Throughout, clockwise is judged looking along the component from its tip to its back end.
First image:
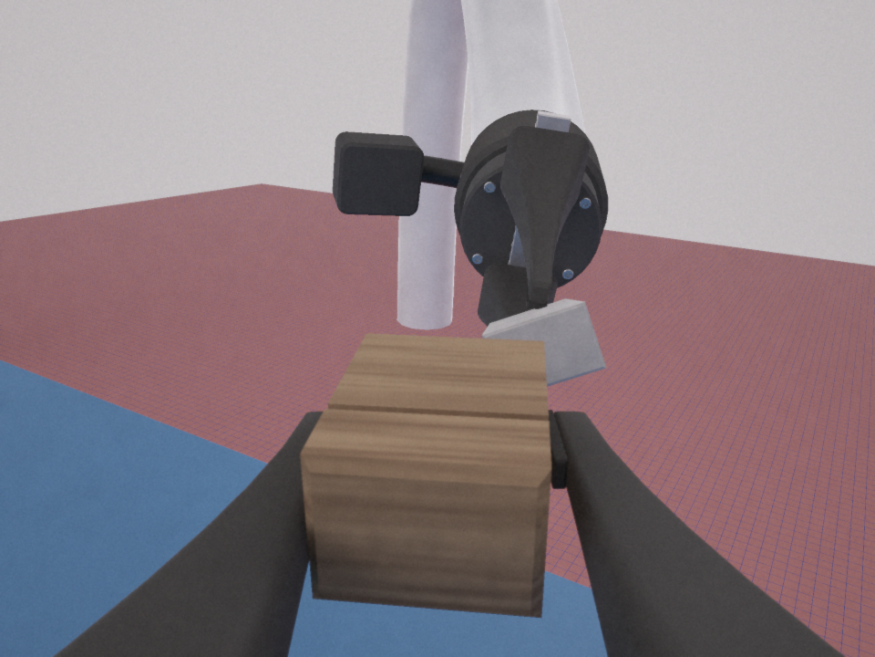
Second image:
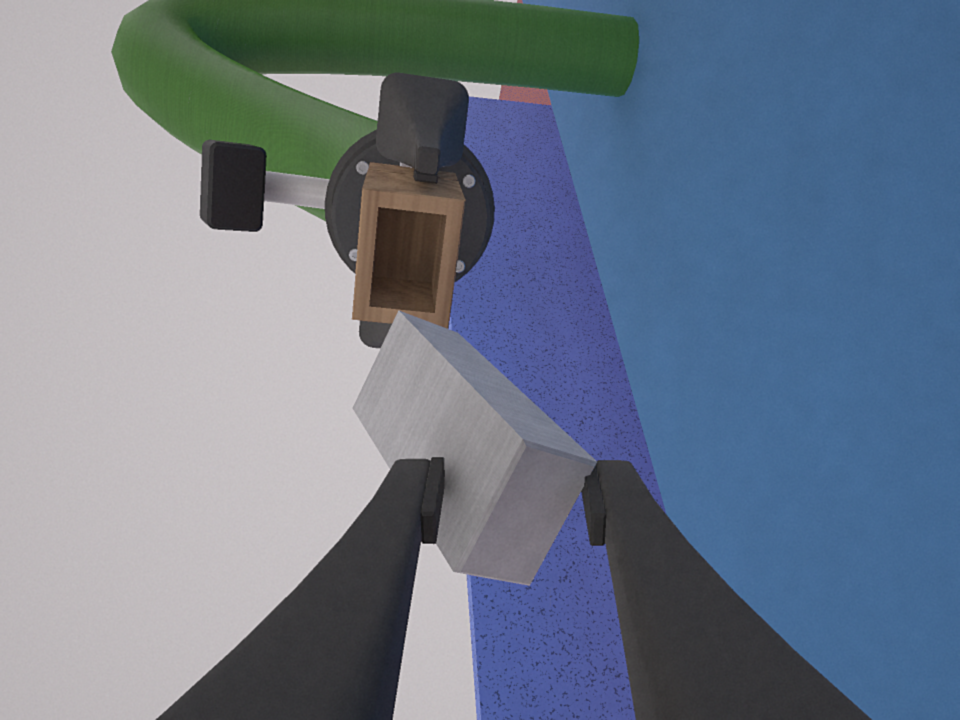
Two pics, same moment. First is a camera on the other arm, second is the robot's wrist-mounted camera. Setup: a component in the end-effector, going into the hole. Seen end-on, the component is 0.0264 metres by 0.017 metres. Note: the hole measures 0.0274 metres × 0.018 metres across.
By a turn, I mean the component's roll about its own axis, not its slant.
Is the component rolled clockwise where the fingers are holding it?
No

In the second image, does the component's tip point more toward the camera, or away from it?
Away

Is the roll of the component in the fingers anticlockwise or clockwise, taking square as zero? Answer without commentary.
Anticlockwise
